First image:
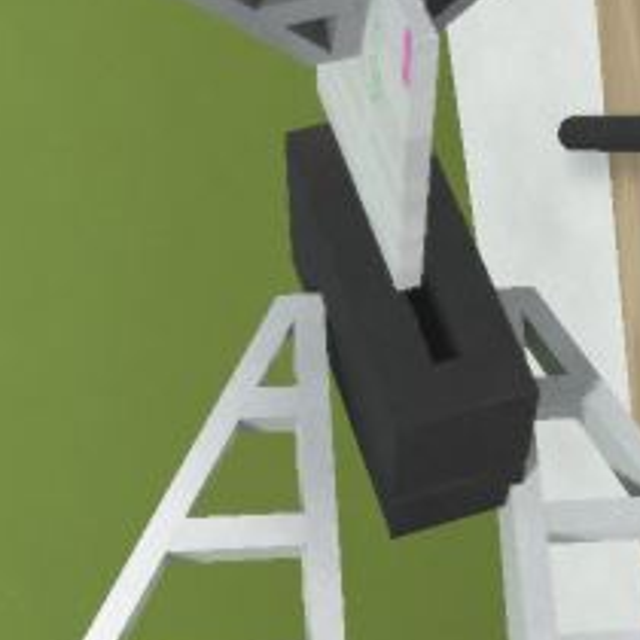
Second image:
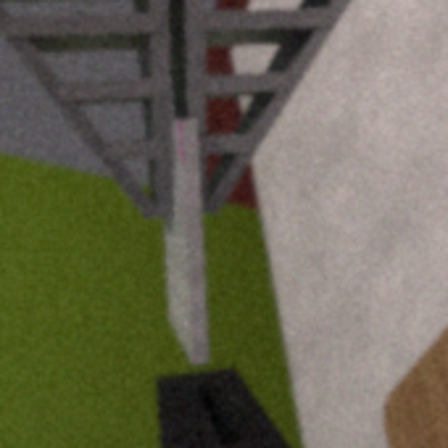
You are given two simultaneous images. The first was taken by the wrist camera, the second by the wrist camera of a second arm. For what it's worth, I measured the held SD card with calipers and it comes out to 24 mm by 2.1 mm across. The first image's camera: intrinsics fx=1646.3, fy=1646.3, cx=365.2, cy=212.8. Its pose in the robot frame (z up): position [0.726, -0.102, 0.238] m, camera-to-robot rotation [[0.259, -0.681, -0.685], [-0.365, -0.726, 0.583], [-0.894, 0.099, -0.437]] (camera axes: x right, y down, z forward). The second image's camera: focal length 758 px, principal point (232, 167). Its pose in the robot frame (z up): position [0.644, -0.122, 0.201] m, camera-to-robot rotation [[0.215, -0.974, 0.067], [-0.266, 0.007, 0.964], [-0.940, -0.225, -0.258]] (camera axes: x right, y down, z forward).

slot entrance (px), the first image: (405, 252)
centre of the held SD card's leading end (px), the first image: (366, 182)
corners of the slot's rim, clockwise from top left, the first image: (352, 158), (378, 151), (462, 354), (434, 361)
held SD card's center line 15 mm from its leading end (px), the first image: (369, 73)
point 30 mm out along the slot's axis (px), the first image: (414, 39)
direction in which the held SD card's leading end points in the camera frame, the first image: [-0.02, 0.59, 0.81]
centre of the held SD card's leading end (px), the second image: (187, 340)
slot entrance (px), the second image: (216, 409)
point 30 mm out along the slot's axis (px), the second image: (204, 203)
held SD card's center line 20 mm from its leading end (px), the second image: (180, 203)
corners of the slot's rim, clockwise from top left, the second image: (193, 383), (209, 381), (243, 441), (223, 444)
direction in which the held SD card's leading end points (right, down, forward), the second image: [0.04, 1.00, 0.06]
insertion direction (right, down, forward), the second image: [0.06, 1.00, 0.06]
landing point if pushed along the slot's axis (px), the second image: (191, 407)
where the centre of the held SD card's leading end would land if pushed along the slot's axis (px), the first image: (365, 246)

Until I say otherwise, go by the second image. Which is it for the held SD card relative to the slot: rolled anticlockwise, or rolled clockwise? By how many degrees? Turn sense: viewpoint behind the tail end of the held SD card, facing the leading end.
0°

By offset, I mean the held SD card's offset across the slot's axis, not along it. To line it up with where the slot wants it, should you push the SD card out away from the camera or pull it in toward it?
Pull in

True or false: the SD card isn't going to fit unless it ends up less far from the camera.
True

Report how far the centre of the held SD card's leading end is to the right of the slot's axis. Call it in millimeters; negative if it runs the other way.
-3.6

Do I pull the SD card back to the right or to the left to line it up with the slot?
right

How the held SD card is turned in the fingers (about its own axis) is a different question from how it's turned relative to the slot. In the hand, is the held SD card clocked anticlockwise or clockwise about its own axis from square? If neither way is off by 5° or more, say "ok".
ok

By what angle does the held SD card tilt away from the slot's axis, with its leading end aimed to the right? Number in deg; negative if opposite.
-1
